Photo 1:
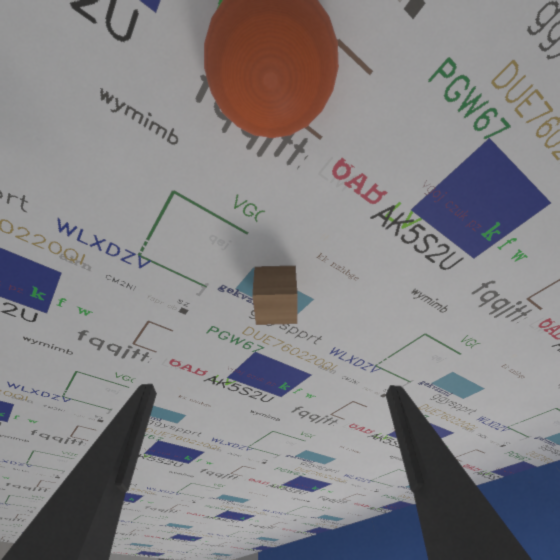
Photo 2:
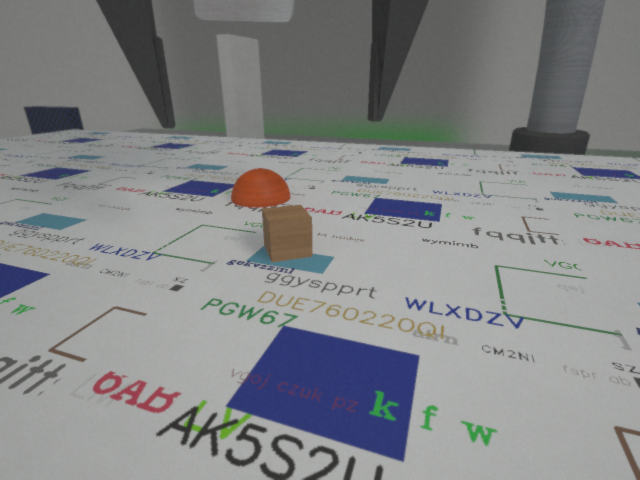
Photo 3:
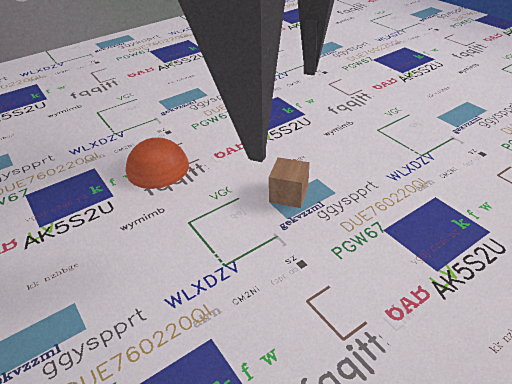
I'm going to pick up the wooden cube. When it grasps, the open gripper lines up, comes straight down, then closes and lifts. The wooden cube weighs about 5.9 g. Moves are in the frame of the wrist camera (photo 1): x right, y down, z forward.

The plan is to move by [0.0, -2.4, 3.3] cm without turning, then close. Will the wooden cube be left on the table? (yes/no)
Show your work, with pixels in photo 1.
Open fingertips: [179, 317] and [364, 319]
Their height above the table: 2.4 cm
Way in: clear.
Between the pads: nothing. They close 0.3 cm short of it.
Answer: yes
